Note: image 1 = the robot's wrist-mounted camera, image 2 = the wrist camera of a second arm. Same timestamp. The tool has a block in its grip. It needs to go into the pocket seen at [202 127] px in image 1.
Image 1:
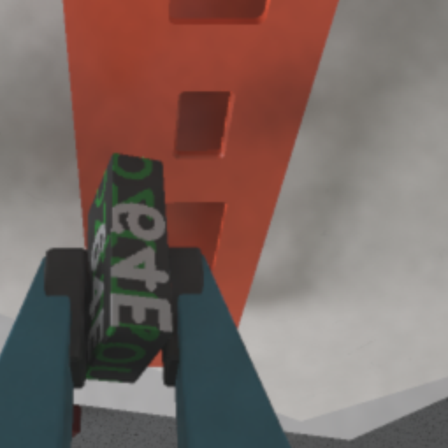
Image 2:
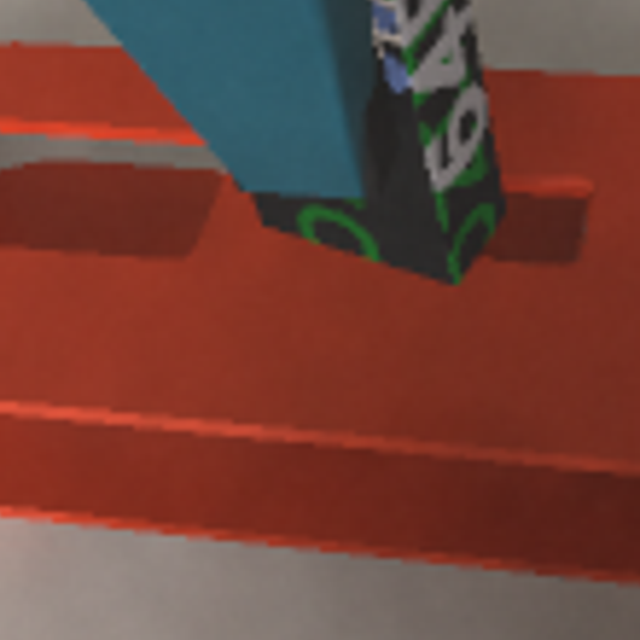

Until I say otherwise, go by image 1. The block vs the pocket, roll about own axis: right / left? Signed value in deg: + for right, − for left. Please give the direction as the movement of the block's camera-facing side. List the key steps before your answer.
Across its tip, its midline runs from (102, 183) to (145, 190)
Matched to the pocket, that would run from (101, 186) to (146, 186)
So it's rolled about 16° right
Answer: 16
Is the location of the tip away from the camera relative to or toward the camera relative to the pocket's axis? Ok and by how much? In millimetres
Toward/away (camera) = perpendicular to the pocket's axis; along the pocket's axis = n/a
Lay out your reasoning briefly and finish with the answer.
Image 1: tip at (123, 186), pocket at (202, 127)
Image 2: tip at (384, 220), pocket at (480, 215)
Let g be the gap along the axis, d the offset away from image 1's camera, and s the offset to the right in image 1
s ≈ -17.5 mm
In image 1 it looks 9.8 mm out along the axis: 0.75 g + 0.66 d + 0.06 s = 9.8
In image 2 it looks -8.6 mm across the axis (right is positive): 0.97 d + 0.26 s = -8.6
Solving: g = 18.1 mm, d = -4.2 mm
Answer: Toward, 4.2 mm
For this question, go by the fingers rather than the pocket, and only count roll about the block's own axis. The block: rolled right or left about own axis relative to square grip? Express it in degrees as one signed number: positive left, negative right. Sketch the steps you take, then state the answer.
Across its tip, its midline runs from (102, 183) to (145, 190)
Square in the fingers, that would run from (101, 186) to (146, 186)
So it's rolled about 16° right
Answer: -16
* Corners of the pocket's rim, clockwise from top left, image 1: (181, 93), (232, 93), (221, 157), (175, 157)
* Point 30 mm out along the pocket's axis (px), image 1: (218, 245)
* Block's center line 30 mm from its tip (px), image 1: (124, 338)
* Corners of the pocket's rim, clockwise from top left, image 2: (393, 170), (591, 183), (572, 262), (367, 246)
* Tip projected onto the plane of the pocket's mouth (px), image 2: (416, 346)
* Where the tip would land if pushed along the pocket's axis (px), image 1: (123, 119)
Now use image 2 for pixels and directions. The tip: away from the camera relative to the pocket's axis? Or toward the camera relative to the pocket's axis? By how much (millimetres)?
Toward, 15.5 mm
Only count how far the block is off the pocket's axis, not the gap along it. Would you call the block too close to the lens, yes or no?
Yes
